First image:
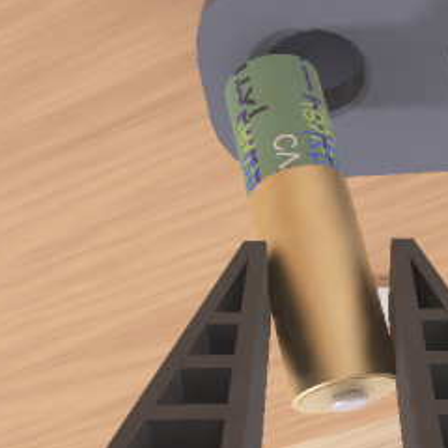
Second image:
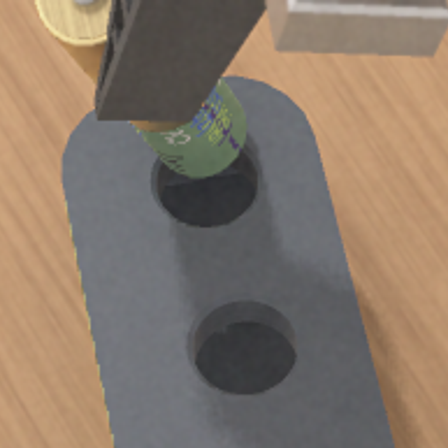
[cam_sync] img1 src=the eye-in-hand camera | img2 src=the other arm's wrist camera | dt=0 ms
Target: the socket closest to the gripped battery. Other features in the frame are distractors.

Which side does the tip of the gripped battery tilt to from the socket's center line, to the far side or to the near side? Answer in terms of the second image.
Far side

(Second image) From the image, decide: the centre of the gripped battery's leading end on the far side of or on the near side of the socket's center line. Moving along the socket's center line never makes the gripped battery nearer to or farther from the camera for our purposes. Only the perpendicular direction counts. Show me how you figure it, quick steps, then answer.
The second image: tip at (201, 131), socket at (206, 179)
The first image: tip at (271, 84), socket at (317, 76)
Let g be the gap along the axis, d the offset away from the second image's camera, and s the offset to the right in the second image
s ≈ -0.1 mm
In the second image it looks 7.0 mm out along the axis: 0.55 g + 0.83 d = 7.0
In the first image it looks -6.9 mm across the axis (right is positive): -1.0 d + 0.04 s = -6.9
Solving: g = 2.3 mm, d = 6.9 mm
Answer: Far side

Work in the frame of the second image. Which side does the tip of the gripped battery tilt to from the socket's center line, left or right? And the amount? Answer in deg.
14 deg right
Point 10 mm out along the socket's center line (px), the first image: (317, 118)
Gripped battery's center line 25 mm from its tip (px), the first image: (306, 225)
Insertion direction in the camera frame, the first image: [-0.02, -0.77, 0.64]
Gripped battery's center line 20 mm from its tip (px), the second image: (161, 81)
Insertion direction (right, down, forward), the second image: [0.00, 0.33, 0.95]
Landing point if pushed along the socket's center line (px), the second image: (202, 140)
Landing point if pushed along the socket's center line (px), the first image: (272, 76)

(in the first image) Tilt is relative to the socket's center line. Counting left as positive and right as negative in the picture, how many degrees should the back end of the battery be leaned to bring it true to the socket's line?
13°
